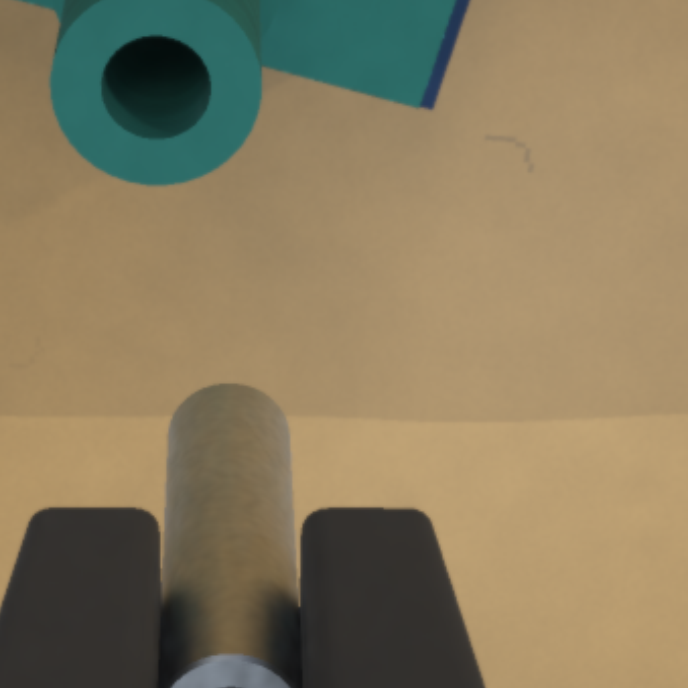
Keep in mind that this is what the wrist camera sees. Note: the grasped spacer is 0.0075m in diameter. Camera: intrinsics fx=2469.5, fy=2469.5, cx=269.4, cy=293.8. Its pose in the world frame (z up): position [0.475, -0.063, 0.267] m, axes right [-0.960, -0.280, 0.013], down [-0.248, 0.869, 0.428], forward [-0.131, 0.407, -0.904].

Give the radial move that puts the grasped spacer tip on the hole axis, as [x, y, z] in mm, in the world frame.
[7.2, -5.1, 0.0]
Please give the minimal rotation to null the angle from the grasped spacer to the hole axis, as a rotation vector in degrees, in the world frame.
[0, 0, 0]
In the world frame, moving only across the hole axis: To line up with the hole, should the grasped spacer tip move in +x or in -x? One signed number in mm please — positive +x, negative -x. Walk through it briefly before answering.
Move right ≈ -5.9 mm, along [-0.97, -0.23, 0.00]
Move away from the camera ≈ -6.6 mm, along [-0.23, 0.97, 0.00]
x: -5.9 × -0.97 + -6.6 × -0.23 = 7.2 mm
=> 7.2
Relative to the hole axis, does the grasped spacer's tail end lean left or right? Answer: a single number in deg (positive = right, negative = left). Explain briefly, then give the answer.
Tip at (228, 437)
20 mm back along its center line: (229, 616)
If it were straight, that would be at (228, 615)
The difference has a component of 1.8 px right
At about 18.59 px/mm, that's 1.8 / 18.59 = 0.1 mm
Its tail end leans asin(0.1 / 20) = 0° that way
=> 0
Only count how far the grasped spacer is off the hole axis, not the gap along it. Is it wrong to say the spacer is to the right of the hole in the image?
No
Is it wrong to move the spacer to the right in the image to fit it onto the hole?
Yes
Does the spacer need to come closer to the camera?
Yes.
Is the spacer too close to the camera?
No.
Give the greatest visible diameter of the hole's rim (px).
110
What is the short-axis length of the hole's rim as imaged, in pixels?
103
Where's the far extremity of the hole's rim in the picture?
(154, 139)
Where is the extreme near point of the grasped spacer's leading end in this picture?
(231, 383)
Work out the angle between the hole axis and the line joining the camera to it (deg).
21
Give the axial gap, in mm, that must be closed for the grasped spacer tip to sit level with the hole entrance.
42.3 mm
